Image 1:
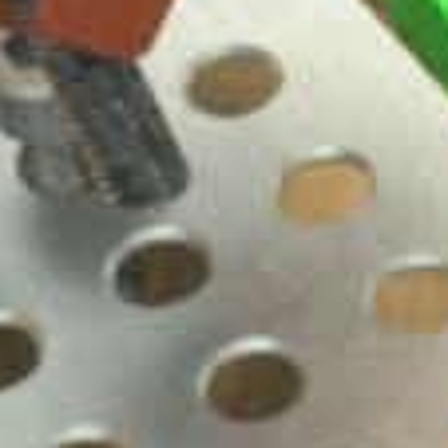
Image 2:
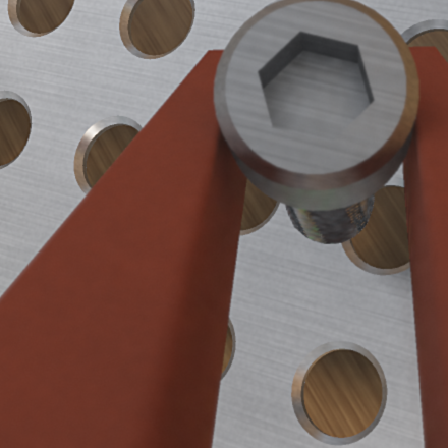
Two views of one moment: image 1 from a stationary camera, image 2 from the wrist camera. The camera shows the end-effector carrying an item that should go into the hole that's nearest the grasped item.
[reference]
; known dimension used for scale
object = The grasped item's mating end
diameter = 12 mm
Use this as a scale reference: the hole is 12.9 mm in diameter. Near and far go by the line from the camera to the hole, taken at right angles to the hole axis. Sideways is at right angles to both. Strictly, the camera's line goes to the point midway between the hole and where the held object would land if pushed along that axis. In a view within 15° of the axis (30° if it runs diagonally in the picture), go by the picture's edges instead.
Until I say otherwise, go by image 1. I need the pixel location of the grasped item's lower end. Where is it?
(152, 192)
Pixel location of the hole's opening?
(159, 266)
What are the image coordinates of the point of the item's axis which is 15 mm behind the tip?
(108, 101)
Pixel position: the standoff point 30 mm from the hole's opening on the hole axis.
(121, 116)
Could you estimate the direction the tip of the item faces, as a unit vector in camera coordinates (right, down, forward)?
[0.25, 0.78, 0.58]
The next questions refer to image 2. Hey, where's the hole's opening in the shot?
(385, 225)
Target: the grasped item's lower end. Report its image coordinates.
(330, 203)
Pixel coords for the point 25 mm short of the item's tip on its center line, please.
(324, 159)
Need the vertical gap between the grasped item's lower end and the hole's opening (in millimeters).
16.7
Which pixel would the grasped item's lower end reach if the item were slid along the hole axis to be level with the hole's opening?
(370, 226)
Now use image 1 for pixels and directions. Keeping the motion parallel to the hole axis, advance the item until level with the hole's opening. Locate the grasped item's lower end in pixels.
(173, 274)
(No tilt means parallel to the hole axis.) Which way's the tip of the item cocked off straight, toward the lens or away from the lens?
Toward
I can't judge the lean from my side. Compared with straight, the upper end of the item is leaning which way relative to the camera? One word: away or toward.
away
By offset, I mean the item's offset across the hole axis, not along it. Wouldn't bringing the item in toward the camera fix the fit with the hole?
No
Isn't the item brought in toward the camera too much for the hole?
Yes
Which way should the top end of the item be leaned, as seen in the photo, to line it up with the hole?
Right
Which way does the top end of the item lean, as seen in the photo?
Left
